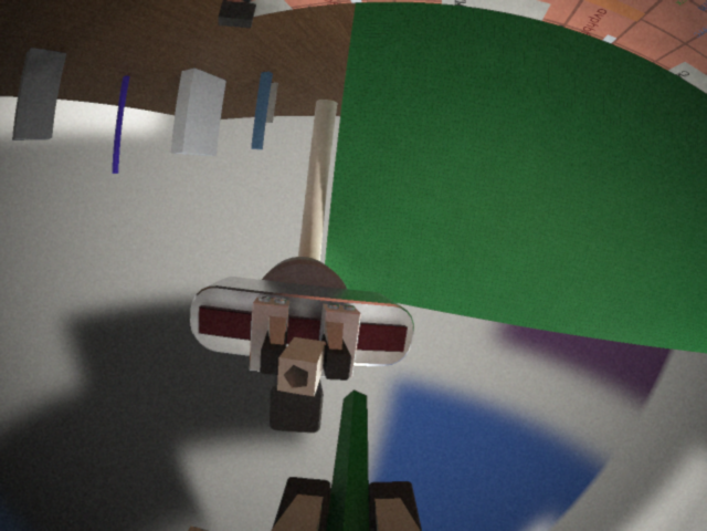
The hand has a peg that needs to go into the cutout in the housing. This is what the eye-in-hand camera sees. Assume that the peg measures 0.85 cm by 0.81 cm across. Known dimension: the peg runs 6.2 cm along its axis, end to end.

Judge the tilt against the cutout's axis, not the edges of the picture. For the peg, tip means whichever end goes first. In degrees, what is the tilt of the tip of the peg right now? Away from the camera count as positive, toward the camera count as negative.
-1.8°
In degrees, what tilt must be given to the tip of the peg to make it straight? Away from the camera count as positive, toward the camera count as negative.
+1.8°
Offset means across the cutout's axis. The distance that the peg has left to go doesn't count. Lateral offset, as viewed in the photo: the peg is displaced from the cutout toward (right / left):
Right
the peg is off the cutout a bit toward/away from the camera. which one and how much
away, 3 mm
